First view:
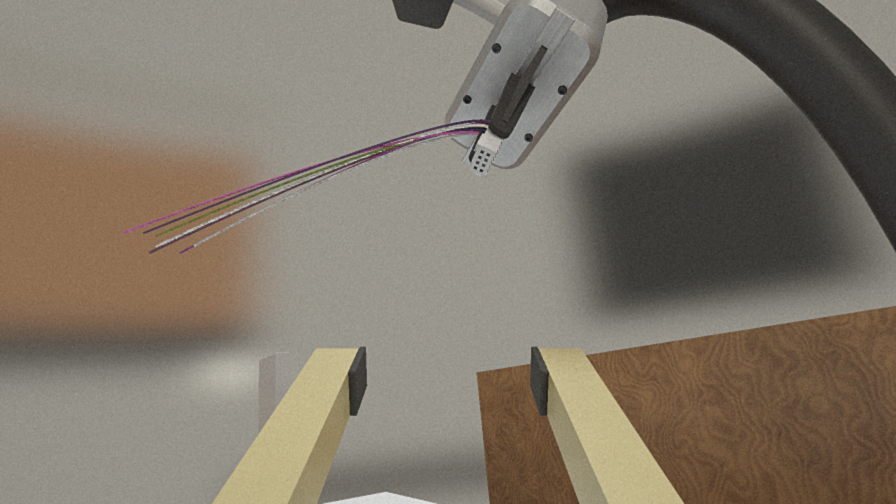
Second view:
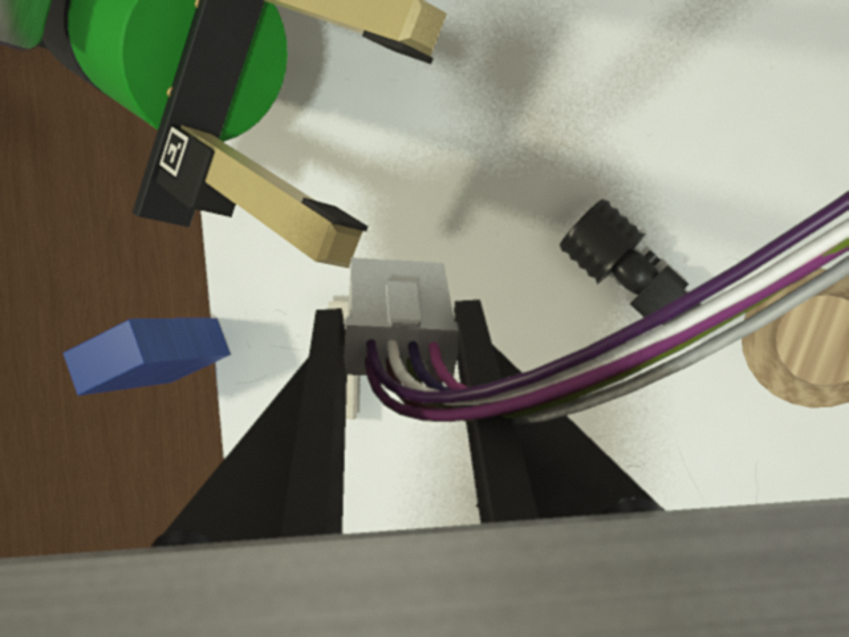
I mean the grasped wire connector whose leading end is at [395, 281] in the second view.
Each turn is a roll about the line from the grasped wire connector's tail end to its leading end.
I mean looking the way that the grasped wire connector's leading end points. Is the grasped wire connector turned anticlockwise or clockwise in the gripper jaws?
clockwise
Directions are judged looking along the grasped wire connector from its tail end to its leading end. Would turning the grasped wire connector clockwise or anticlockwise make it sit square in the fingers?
anticlockwise
